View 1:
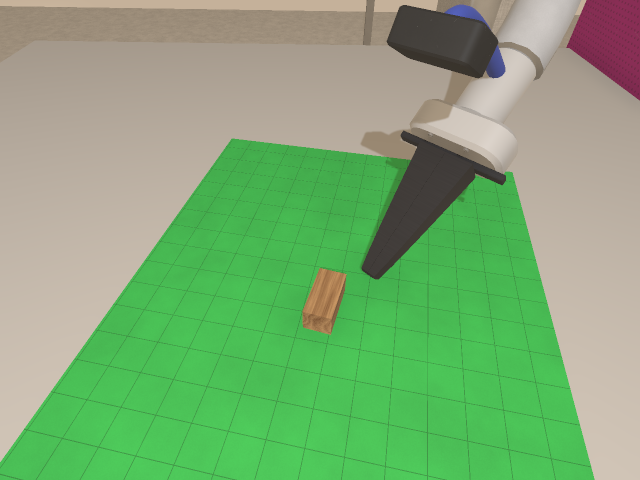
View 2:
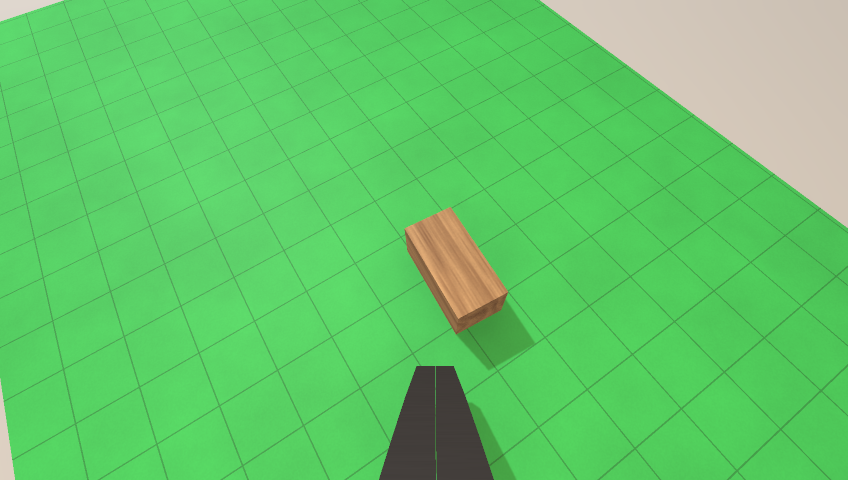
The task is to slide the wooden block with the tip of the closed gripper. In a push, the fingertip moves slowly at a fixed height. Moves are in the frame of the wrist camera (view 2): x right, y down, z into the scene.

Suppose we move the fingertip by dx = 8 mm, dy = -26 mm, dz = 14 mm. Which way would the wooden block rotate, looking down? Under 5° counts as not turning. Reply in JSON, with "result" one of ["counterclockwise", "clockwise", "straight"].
{"result": "counterclockwise"}
